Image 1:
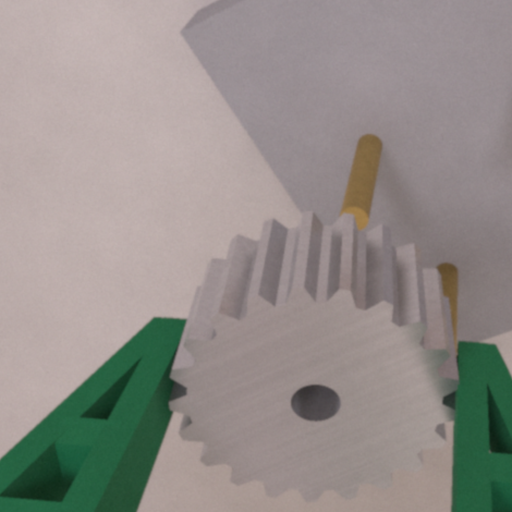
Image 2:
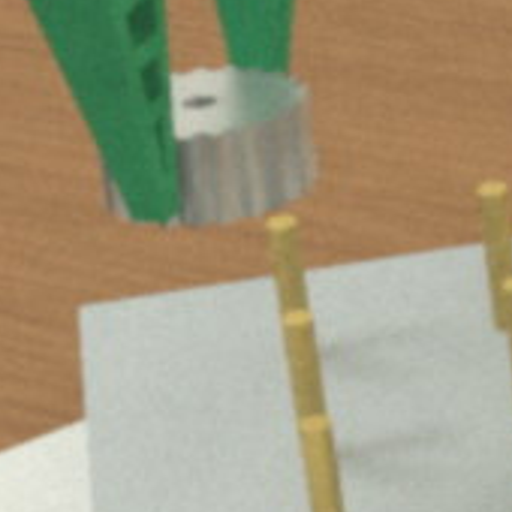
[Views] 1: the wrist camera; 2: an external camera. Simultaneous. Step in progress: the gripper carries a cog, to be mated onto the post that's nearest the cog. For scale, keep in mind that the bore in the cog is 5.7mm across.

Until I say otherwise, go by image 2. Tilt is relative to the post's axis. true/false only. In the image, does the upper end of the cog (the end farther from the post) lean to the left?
false

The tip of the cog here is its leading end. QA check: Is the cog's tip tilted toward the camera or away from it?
The tip is tilted 5.9° toward the camera.

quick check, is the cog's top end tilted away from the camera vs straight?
yes

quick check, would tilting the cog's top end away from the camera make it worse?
yes

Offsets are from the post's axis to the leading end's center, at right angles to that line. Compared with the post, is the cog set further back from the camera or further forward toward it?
Further back

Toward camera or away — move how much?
6.9 mm toward the camera.

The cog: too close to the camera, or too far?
Too far

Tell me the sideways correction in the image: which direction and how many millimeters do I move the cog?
Right, 10.4 mm

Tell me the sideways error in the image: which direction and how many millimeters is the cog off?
Left, 10.4 mm
